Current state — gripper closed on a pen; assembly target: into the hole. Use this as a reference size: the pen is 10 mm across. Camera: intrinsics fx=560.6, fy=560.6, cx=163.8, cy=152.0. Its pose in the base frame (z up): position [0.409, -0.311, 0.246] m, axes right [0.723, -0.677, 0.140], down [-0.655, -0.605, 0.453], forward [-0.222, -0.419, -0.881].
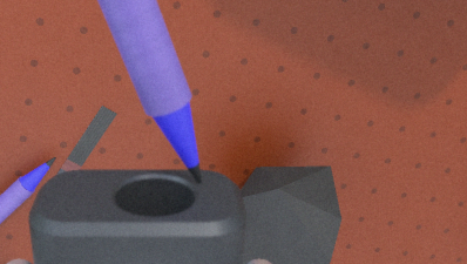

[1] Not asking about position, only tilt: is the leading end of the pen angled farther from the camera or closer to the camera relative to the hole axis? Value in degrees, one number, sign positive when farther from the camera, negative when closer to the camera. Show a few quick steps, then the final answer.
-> If it were straight, the pen would be seen about 62° from end-on
It's seen about 58° from end-on
Its tail end leans 62 - 58 = 4° closer to the camera, so its leading end points farther from the camera
Answer: 4
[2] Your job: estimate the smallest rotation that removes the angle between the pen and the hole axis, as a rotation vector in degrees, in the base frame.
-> [-2, 0, -21]
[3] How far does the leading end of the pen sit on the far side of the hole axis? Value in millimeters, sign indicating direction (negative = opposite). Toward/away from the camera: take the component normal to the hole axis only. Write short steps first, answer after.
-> Leading end at (199, 182), hole at (154, 193)
Gap along the axis ≈ 0.3 mm
Pushed straight in, it lands at (199, 183)
Its miss has a component of 11.0 px farther from the camera
Scale that way ≈ 2.24 px/mm
Offset = 11.0 / 2.24 = 4.9 mm
Answer: 4.9
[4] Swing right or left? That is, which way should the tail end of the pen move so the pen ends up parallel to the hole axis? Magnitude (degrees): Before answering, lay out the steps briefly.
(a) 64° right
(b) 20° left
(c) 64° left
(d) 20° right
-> Leading end at (199, 182)
30 mm back along its center line: (150, 59)
If it were straight, that would be at (203, 46)
The difference has a component of 52.8 px left
At about 5.14 px/mm, that's 52.8 / 5.14 = 10.3 mm
Its tail end leans asin(10.3 / 30) = 20° that way, so its leading end points right
Answer: d
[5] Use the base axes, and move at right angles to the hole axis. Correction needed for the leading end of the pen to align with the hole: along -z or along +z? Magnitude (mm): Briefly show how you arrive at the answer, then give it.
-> Move right ≈ -9.6 mm, along [0.72, -0.67, 0.17]
Move farther from the camera ≈ -4.9 mm, along [0.10, -0.14, -0.99]
z: -9.6 × 0.17 + -4.9 × -0.99 = 3.2 mm
Answer: 3.2 mm +z
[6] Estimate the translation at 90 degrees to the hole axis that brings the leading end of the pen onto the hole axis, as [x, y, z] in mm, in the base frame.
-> [-7.4, 7.1, 3.2]
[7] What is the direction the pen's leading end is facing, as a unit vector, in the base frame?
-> [-0.39, -0.92, 0.01]
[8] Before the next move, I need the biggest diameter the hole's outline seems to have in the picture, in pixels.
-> 80
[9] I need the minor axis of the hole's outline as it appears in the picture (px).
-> 39
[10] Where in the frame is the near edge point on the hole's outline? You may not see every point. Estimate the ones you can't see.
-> (153, 214)
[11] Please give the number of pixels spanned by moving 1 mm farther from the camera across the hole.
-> 2.3
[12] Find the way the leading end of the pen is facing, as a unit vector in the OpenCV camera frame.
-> [0.34, 0.82, 0.46]
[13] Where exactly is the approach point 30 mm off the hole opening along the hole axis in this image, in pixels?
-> (153, 54)
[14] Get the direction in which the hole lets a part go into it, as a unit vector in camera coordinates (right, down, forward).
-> [0.00, 0.91, 0.42]
